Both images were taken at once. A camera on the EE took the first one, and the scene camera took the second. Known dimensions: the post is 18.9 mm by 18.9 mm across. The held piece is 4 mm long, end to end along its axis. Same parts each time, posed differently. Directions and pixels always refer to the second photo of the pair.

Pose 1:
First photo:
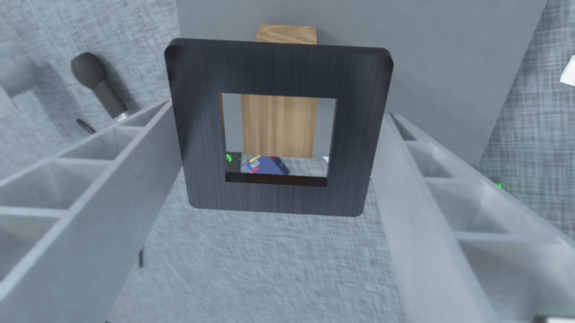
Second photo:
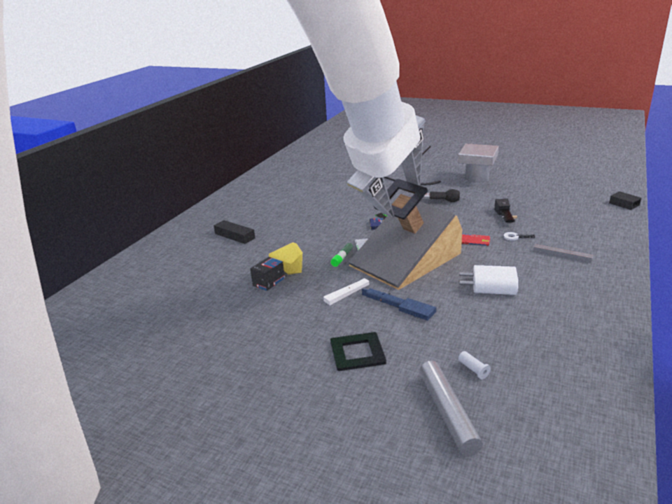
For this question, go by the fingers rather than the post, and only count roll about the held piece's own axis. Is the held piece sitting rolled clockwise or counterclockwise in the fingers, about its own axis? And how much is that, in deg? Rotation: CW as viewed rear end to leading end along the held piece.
0.0°
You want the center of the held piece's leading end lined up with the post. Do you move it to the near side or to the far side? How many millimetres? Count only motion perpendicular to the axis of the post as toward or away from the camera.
0.0 mm
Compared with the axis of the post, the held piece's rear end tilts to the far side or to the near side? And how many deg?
0.0°
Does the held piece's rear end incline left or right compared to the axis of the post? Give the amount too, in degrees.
0.0°
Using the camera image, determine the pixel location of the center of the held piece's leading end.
(401, 199)
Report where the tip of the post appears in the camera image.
(401, 201)
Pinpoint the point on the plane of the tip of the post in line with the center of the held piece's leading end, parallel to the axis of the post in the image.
(401, 201)
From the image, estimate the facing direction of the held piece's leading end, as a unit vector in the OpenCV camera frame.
[0.40, 0.60, 0.69]

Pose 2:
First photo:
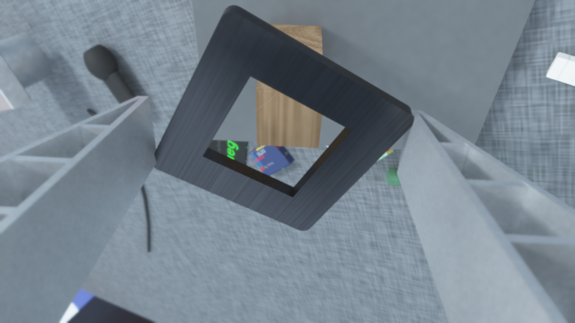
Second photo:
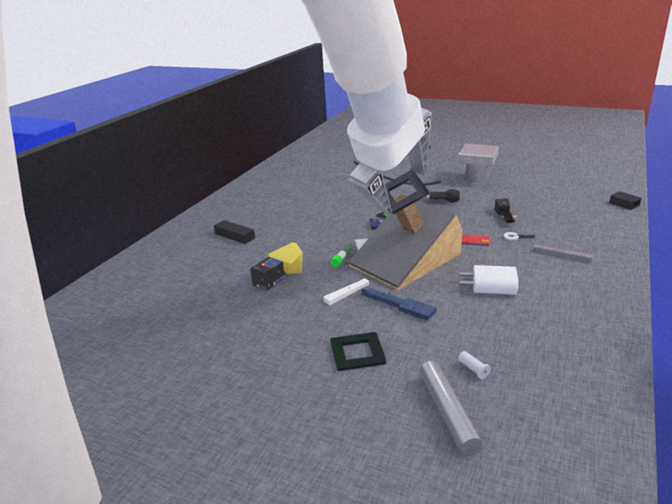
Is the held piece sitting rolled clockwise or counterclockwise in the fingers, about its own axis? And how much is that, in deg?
28.7° clockwise
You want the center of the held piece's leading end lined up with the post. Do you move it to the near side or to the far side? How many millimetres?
3.2 mm to the far side
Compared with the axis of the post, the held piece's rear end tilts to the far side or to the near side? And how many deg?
0.1° to the far side
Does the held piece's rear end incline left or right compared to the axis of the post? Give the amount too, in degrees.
0.5° right
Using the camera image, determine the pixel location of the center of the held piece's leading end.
(403, 192)
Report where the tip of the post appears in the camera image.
(401, 201)
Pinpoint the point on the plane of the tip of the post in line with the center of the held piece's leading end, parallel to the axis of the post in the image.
(407, 200)
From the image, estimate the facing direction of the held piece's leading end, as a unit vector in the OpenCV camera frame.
[0.39, 0.61, 0.69]

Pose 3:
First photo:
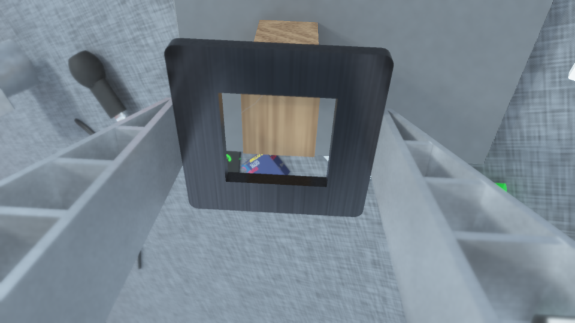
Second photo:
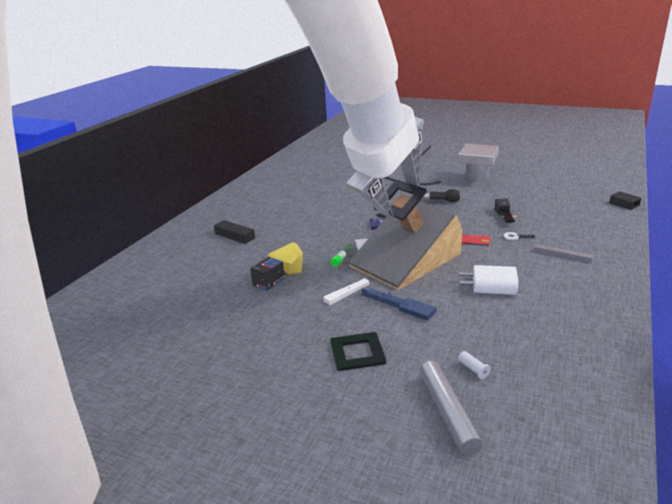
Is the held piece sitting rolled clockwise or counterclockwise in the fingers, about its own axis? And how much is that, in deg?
0.0°
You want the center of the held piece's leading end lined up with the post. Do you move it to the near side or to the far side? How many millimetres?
2.3 mm to the near side
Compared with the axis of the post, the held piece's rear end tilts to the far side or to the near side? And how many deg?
0.1° to the far side
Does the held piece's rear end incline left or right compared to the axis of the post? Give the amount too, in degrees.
0.1° left
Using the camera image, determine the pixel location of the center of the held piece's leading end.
(400, 200)
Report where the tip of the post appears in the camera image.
(401, 201)
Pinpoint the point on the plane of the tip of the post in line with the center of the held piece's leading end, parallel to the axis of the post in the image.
(400, 200)
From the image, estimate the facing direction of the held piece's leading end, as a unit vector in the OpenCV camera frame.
[0.40, 0.60, 0.69]

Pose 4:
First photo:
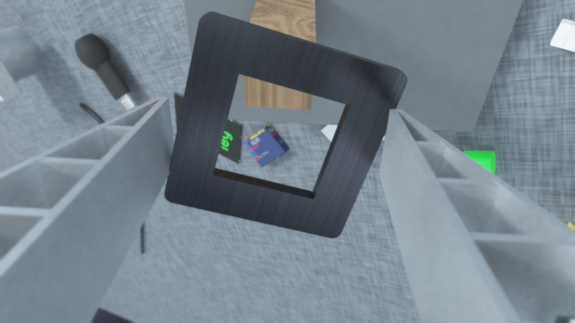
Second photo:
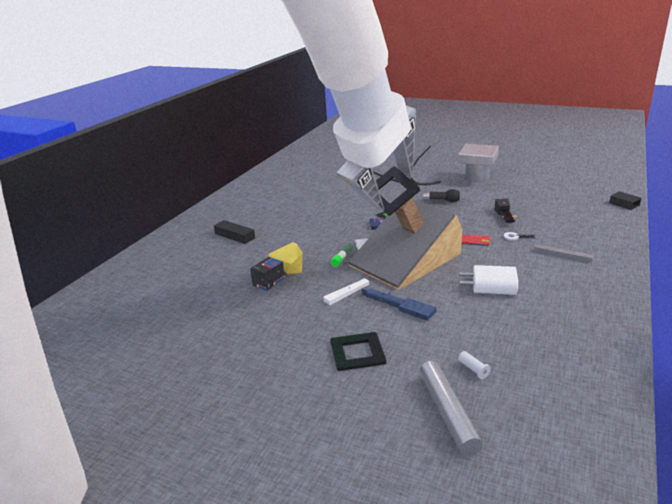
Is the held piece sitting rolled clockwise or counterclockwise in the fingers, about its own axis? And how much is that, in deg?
14.6° clockwise
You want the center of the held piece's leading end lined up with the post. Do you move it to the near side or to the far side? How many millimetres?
5.8 mm to the near side
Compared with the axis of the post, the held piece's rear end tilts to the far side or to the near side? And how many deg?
13.1° to the near side
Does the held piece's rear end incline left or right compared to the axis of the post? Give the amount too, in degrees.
3.0° right
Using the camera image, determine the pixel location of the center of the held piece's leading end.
(392, 191)
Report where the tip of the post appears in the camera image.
(401, 201)
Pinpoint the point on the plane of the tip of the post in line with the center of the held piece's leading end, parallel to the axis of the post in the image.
(396, 200)
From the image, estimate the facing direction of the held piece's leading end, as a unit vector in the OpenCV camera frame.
[0.29, 0.46, 0.84]

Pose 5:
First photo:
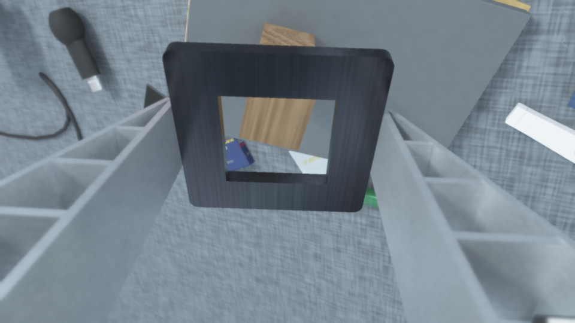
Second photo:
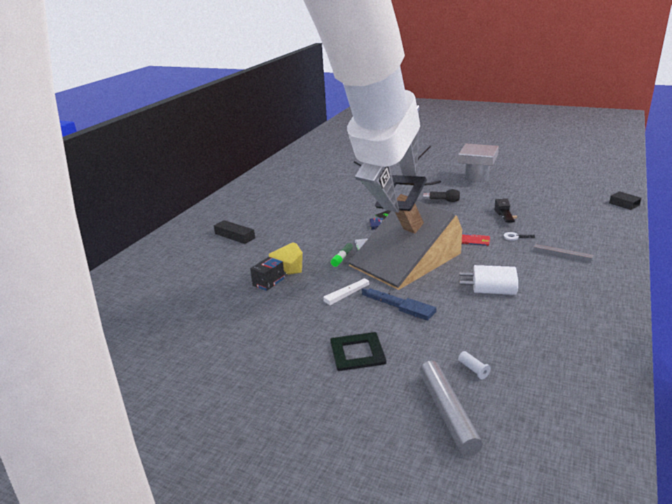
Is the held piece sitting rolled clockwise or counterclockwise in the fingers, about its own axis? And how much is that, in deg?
0.0°
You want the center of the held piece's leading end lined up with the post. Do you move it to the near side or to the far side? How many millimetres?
5.3 mm to the far side
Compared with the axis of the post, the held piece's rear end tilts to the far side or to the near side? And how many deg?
1.0° to the far side
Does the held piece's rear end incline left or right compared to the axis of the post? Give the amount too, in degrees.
3.4° left
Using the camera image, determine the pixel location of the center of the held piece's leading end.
(401, 193)
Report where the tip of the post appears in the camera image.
(401, 201)
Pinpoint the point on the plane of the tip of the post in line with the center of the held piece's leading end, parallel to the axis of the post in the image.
(405, 202)
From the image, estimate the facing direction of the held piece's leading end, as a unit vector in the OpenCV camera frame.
[0.45, 0.59, 0.67]
